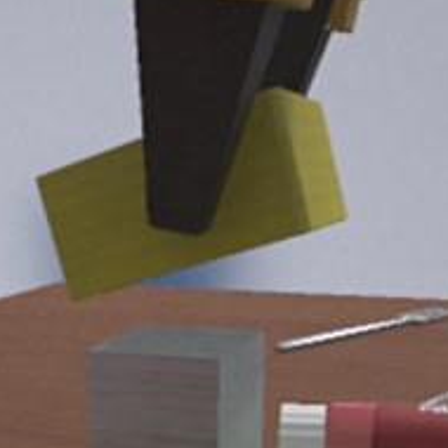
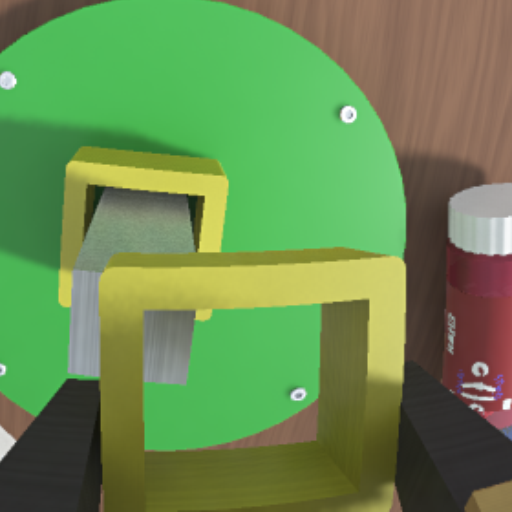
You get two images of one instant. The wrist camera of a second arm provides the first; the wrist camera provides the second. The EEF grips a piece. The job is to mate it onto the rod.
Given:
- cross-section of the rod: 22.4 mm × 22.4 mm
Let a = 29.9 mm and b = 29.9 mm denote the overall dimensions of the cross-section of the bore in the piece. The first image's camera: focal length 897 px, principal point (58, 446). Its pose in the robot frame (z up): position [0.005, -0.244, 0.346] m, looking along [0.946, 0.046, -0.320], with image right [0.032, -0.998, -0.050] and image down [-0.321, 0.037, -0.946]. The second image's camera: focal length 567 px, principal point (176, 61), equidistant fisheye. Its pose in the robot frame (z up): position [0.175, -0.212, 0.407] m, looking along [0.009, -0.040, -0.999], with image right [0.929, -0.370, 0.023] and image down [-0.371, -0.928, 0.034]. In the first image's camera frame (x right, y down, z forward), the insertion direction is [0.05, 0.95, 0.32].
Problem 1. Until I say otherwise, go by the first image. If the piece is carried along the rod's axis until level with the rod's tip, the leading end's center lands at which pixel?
(215, 320)
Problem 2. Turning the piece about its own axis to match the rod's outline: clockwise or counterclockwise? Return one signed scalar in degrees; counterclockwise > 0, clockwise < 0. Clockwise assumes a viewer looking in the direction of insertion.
-5
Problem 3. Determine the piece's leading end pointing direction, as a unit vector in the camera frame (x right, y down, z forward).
[0.28, 0.95, 0.16]
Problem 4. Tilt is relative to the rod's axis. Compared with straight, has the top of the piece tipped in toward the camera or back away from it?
It has tipped 7 degrees back away from the camera.
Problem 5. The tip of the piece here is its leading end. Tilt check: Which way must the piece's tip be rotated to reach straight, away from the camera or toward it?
The tip must be rotated 7° away from the camera.
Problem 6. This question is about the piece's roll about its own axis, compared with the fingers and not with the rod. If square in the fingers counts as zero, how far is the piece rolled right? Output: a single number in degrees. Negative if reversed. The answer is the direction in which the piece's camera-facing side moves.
-1
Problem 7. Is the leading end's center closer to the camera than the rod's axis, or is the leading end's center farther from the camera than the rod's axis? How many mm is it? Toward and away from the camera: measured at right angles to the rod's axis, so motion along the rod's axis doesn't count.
Farther, 16.2 mm
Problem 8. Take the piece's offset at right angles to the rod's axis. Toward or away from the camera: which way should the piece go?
Toward the camera
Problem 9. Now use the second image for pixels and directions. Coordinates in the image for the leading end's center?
(233, 370)
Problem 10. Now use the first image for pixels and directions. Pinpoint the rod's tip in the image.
(177, 340)
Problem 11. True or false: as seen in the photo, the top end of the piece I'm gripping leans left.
True
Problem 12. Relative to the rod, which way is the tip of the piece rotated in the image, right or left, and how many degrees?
Right, 15 degrees
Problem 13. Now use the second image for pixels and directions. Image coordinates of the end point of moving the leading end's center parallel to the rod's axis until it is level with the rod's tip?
(226, 338)
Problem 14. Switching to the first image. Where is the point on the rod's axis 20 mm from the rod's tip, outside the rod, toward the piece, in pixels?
(176, 214)
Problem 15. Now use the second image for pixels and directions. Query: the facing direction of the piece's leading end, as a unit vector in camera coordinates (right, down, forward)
[-0.07, 0.24, 0.97]
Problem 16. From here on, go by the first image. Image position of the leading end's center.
(215, 258)
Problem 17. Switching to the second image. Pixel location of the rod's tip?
(131, 330)
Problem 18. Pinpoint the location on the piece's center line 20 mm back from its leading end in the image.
(257, 411)
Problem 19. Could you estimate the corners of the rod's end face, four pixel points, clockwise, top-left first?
(72, 269), (199, 281), (186, 384), (67, 373)
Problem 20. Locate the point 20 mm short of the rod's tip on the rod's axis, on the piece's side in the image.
(124, 392)
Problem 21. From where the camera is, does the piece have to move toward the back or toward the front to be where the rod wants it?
front
